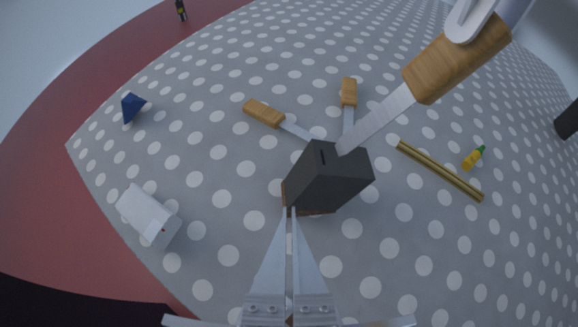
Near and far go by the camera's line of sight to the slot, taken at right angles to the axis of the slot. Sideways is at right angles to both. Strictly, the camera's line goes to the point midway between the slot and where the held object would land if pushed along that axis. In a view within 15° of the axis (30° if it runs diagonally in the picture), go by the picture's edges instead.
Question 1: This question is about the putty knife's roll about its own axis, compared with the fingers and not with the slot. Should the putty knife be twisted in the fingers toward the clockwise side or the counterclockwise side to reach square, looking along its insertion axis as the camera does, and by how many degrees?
the clockwise side, 15 degrees
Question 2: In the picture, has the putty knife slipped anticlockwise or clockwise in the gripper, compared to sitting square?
anticlockwise
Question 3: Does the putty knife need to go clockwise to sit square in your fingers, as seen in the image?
Yes
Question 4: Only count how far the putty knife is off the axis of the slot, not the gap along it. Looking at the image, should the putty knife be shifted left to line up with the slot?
Yes
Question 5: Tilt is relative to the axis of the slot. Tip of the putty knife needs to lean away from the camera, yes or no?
No
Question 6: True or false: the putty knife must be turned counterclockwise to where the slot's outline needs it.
False
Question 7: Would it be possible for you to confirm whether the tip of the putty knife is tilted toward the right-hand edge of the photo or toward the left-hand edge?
It is tilted toward the left-hand edge.
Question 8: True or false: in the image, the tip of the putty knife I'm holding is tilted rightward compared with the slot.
False
